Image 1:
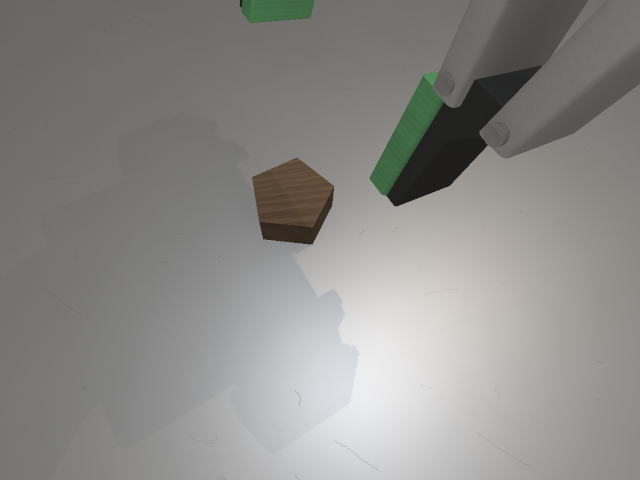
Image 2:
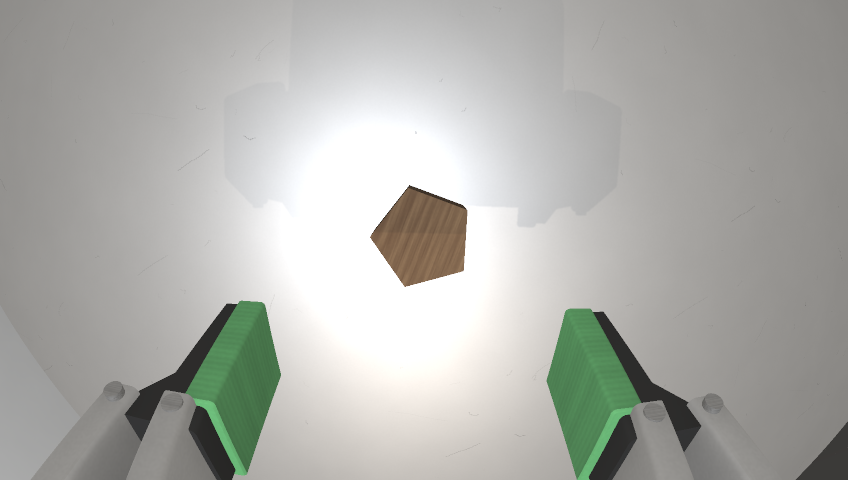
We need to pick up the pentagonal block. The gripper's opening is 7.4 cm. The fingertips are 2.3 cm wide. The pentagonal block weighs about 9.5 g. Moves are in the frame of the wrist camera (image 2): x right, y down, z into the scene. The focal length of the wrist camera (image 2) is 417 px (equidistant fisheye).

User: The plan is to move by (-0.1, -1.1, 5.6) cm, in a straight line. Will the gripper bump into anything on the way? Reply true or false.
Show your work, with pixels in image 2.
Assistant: Path of the gripper's tip: (414, 348) to (415, 283)
Height above the table: 7.2 cm to 1.5 cm
Nothing is in the way.
Answer: false

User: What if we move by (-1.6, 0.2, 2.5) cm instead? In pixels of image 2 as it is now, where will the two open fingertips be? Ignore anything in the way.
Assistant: (255, 326) and (482, 335)

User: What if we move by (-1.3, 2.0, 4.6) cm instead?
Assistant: (285, 362) and (480, 369)
